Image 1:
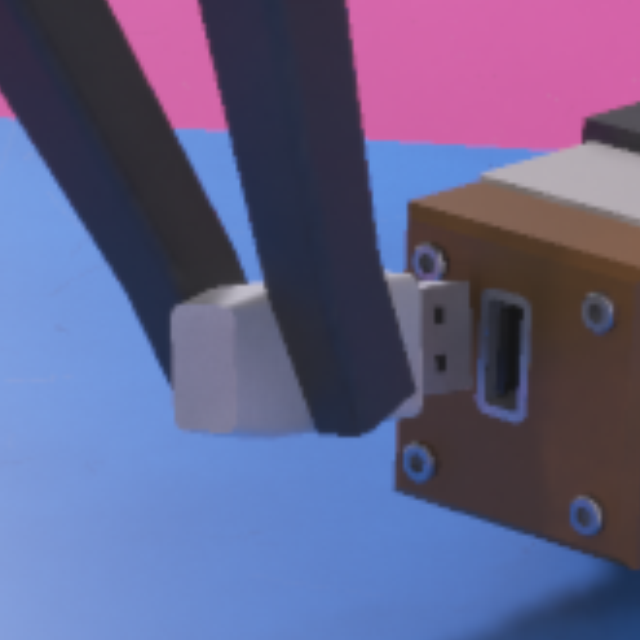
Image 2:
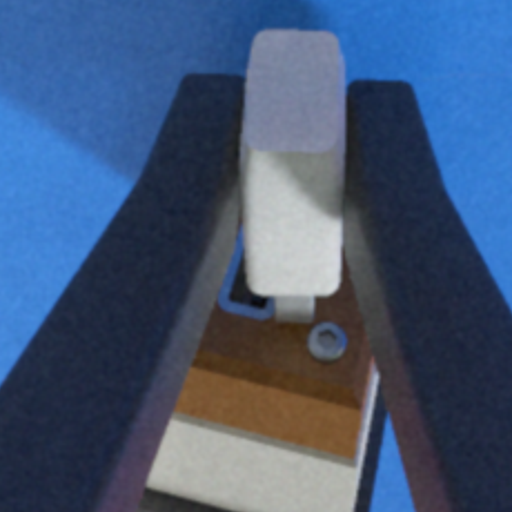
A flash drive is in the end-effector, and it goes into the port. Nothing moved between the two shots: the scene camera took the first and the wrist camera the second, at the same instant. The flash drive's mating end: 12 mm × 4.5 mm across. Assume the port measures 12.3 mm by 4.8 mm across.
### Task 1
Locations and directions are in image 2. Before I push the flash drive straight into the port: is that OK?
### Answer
Not yet. Tilt the flash drive's back end 2.2° right and 7.5° farther from the camera, pivoting on its leading end. Roll it 12.2° clockwise, as seen from its back end. Shift the flash drive 4.6 mm left and 2.8 mm farther from the camera. Then slide it straight in.
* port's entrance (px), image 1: (503, 355)
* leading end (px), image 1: (456, 334)
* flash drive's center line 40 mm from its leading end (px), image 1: (214, 367)
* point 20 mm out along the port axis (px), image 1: (384, 395)
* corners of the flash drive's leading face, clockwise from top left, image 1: (439, 280), (470, 280), (474, 389), (442, 388)
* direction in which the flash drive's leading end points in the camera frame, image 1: [0.51, -0.03, 0.86]
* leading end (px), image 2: (296, 271)
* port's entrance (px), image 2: (260, 259)
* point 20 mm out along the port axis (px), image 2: (263, 161)
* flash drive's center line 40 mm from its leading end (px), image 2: (293, 97)
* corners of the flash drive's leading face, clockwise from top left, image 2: (280, 222), (316, 223), (313, 323), (275, 322)
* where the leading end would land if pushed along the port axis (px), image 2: (295, 281)
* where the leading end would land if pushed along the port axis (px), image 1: (469, 330)

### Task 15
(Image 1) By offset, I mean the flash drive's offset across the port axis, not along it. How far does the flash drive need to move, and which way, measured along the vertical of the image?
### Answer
3.9 mm toward the bottom

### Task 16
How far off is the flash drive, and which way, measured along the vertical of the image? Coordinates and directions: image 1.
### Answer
3.9 mm toward the top
